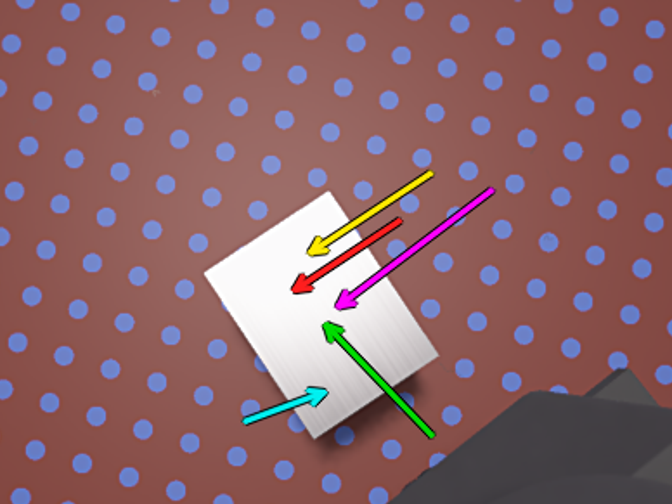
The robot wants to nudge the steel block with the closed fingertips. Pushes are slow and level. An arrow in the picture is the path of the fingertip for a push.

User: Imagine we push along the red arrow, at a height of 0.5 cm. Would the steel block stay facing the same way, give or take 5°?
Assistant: No.
